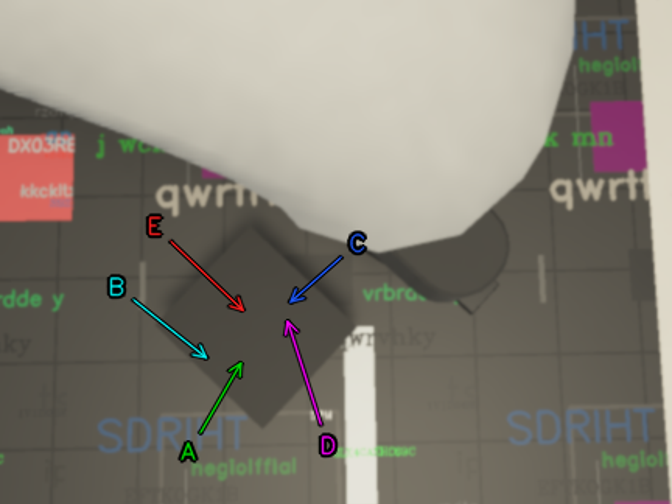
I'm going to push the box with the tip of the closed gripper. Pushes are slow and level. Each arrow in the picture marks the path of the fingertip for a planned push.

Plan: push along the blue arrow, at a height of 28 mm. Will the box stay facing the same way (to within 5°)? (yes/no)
yes
